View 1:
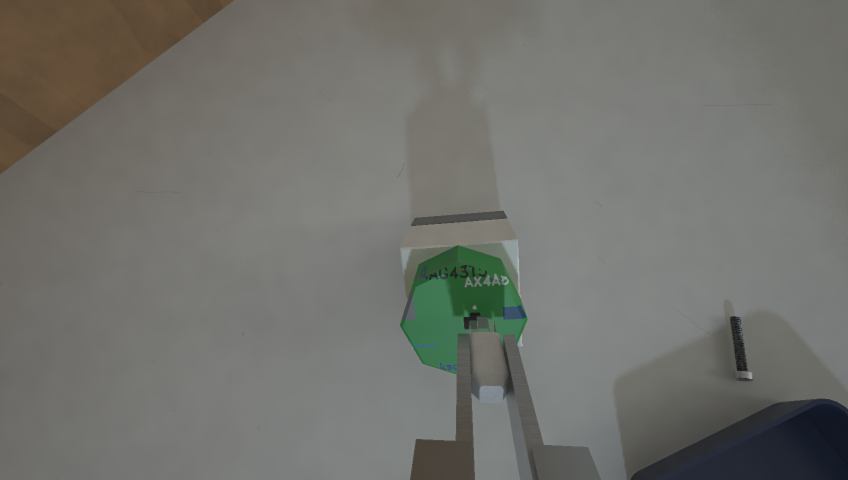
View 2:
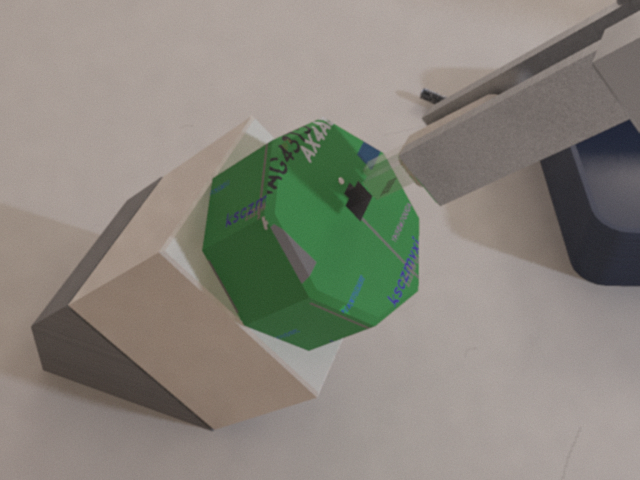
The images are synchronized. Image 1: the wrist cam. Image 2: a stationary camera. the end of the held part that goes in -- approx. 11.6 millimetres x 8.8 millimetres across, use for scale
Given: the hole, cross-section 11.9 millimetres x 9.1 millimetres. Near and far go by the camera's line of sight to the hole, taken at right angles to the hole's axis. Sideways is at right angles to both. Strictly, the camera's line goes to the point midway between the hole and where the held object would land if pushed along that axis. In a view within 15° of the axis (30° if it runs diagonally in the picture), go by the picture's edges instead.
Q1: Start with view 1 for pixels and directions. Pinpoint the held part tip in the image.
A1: (481, 326)
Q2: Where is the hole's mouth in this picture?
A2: (475, 322)
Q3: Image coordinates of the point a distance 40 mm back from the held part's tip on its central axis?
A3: (489, 379)
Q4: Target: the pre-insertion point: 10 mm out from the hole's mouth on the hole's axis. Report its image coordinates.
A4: (476, 332)
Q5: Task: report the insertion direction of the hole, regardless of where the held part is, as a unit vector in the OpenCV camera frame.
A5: [0.09, -0.27, 0.96]
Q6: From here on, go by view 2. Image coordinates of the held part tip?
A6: (376, 180)
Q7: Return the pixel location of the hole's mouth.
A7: (359, 200)
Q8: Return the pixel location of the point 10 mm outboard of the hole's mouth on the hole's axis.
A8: (383, 188)
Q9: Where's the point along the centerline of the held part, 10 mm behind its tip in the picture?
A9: (401, 168)
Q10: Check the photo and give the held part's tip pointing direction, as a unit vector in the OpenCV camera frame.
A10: [-0.69, 0.31, 0.65]
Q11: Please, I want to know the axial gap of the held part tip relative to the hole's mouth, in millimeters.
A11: 7.8 mm
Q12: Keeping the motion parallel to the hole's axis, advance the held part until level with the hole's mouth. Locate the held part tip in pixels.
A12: (357, 190)
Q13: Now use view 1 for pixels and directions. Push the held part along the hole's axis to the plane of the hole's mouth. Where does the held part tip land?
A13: (480, 318)
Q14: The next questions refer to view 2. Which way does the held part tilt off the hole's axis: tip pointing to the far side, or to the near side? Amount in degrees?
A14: near side, 2 degrees
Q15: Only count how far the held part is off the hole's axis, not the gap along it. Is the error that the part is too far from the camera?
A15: Yes
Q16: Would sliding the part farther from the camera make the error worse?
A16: Yes
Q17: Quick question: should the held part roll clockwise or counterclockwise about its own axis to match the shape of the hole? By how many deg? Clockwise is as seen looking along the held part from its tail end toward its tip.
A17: counterclockwise, 4 degrees
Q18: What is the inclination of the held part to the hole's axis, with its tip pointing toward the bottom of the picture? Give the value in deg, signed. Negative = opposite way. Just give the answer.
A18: -1
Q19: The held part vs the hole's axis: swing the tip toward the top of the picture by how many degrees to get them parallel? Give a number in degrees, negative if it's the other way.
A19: -1
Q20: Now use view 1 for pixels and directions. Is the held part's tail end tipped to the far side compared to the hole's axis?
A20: yes
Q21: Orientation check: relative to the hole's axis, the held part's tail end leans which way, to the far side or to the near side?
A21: far side
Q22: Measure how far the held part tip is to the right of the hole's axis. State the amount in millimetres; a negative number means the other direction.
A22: 2.8
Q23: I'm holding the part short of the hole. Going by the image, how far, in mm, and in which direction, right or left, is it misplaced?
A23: 2.8 mm, right
